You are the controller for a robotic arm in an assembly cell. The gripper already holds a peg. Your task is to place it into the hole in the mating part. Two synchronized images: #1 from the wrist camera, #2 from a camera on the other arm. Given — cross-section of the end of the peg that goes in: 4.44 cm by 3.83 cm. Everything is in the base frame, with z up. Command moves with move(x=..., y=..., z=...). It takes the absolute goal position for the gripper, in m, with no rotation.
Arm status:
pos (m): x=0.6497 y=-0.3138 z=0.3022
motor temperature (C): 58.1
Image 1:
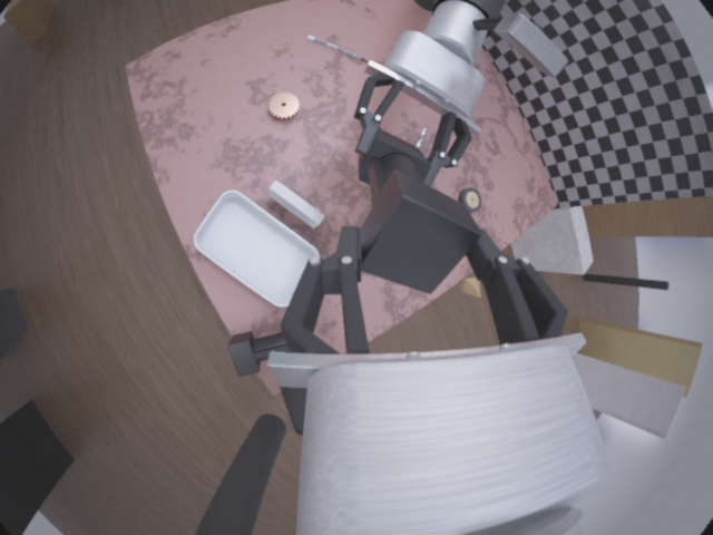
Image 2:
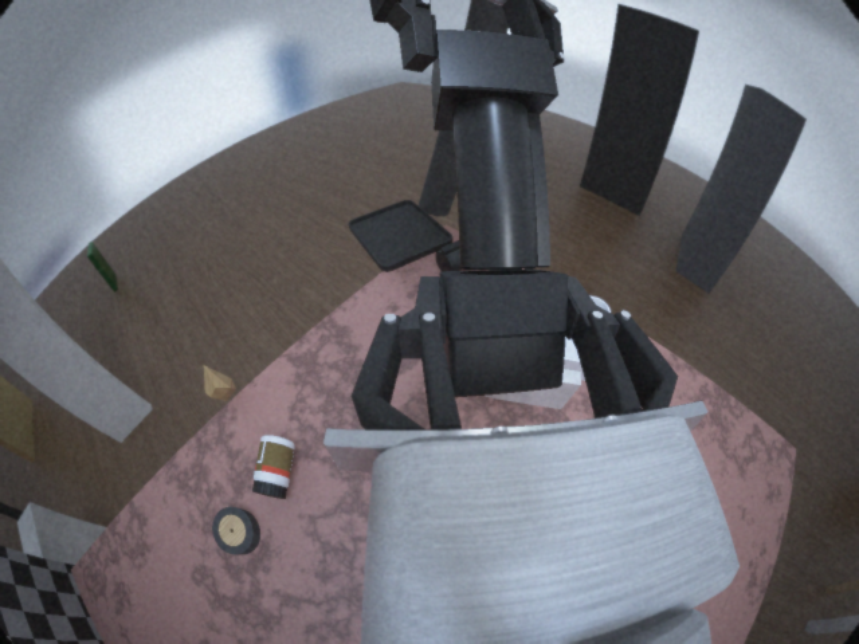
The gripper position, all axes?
x=0.6497 y=-0.3138 z=0.3022

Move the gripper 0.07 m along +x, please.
move(x=0.7197, y=-0.3138, z=0.3022)
